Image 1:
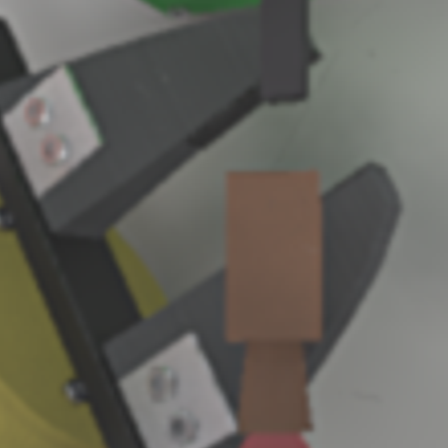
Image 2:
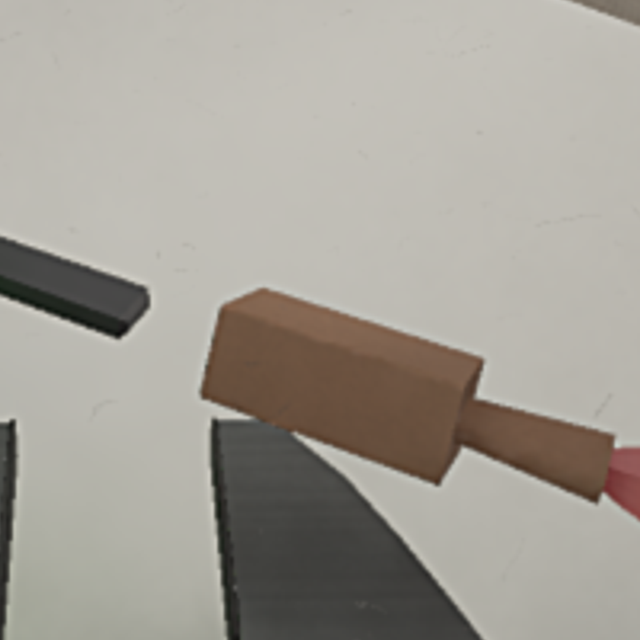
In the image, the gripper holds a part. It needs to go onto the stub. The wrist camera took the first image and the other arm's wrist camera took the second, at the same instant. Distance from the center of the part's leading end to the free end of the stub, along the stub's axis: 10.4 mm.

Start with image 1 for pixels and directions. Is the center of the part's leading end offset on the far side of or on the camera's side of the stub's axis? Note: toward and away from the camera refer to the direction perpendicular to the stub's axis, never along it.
Camera's side
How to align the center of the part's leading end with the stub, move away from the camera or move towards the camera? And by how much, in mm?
1.3 mm away
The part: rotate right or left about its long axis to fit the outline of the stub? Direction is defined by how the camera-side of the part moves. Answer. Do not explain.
Left
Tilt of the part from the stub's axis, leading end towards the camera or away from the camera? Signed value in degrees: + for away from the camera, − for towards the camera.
0
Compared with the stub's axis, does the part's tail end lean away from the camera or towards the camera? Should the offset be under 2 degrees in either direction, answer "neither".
neither
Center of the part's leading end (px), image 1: (272, 175)
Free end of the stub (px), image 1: (284, 102)
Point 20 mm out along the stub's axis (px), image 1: (283, 247)
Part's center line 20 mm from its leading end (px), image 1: (274, 323)
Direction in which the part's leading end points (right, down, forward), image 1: [-0.01, -1.00, 0.06]
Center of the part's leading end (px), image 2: (230, 339)
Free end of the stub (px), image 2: (139, 315)
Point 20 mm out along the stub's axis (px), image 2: (327, 383)
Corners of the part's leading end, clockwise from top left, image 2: (219, 303), (262, 285), (241, 372), (196, 399)
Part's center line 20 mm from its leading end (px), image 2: (437, 410)
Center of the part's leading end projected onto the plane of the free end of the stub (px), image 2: (135, 305)
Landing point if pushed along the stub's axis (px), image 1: (273, 100)
